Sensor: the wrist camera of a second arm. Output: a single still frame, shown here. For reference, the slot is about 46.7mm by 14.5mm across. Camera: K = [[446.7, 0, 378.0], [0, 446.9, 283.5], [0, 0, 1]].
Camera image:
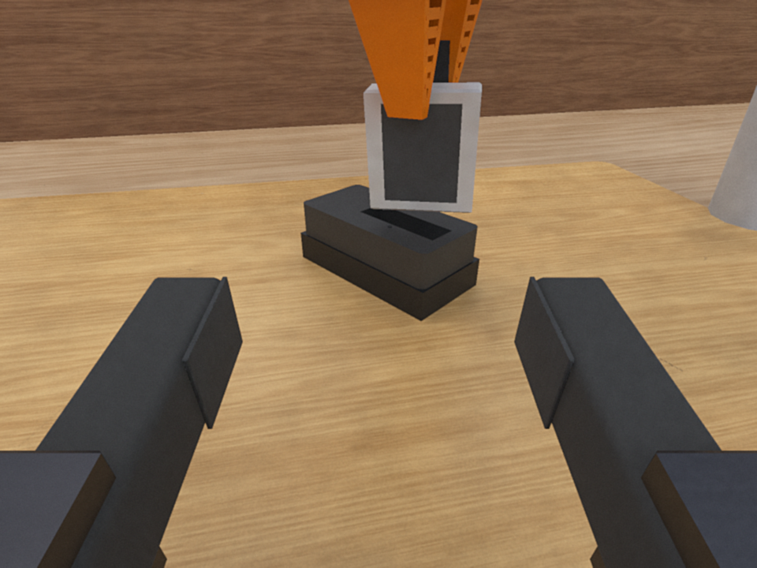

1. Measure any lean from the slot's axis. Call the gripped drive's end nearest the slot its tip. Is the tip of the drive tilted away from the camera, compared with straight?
Yes

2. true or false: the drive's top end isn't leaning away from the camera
true

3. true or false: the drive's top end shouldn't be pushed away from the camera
false

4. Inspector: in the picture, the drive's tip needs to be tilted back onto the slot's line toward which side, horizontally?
Left

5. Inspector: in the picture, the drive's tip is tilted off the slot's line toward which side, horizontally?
Right

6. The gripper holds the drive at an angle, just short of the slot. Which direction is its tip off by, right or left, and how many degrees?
Right, 2 degrees

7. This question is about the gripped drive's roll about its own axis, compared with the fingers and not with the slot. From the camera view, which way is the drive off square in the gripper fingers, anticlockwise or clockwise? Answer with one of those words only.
anticlockwise

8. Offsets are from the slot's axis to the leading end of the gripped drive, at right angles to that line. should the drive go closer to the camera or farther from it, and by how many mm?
farther from the camera, 3.3 mm

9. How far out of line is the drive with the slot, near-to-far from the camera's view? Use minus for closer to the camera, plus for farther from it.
-3.3 mm

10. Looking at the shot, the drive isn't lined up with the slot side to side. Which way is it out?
Right

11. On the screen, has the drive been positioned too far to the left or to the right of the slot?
It has been positioned too far to the right.

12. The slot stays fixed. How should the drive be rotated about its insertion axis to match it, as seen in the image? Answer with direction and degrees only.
clockwise 33 degrees

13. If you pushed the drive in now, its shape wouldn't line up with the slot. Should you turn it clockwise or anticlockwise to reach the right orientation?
Turn it clockwise.

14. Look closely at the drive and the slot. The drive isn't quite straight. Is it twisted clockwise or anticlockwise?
anticlockwise
